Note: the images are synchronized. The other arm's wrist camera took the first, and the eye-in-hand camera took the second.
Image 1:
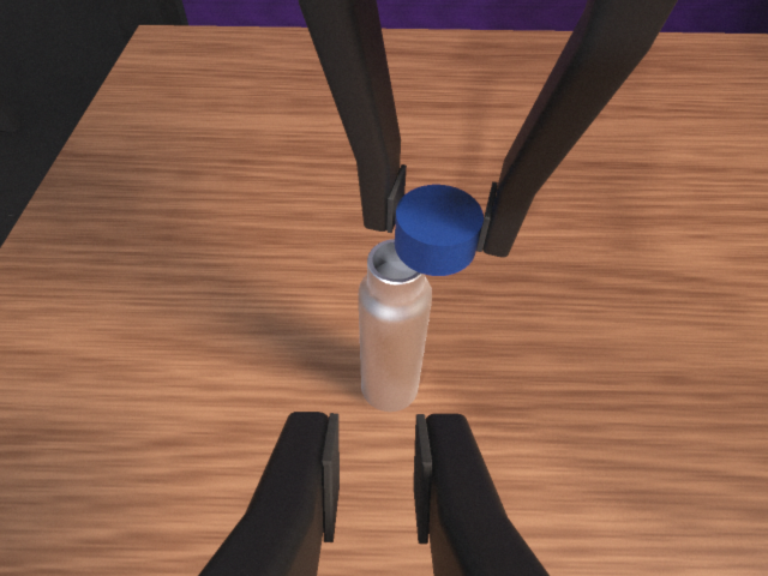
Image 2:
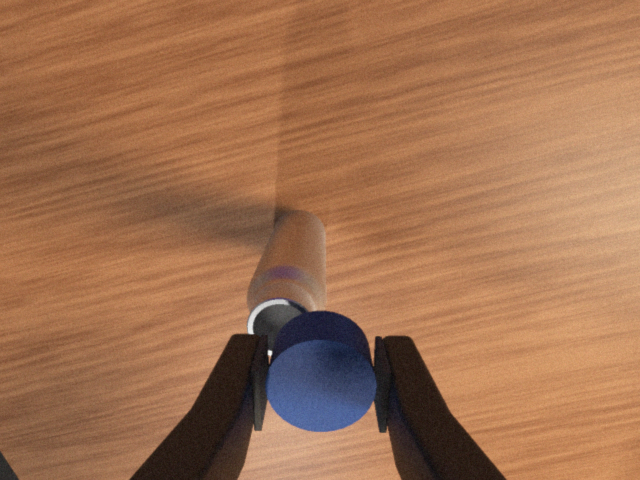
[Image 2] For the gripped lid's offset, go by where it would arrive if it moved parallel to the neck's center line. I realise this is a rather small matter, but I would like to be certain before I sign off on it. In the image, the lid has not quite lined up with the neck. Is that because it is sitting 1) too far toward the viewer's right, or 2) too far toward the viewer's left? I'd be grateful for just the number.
1
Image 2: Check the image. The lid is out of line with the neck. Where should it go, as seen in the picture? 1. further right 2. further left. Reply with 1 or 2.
2
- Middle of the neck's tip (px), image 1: (397, 260)
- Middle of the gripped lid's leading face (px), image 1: (435, 244)
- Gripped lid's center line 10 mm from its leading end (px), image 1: (438, 222)
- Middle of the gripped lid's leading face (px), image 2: (321, 353)
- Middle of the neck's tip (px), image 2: (280, 329)
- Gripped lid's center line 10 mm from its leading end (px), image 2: (320, 377)
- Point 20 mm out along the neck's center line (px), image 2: (272, 371)
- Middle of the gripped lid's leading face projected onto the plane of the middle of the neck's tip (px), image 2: (321, 330)
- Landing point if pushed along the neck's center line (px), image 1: (431, 268)
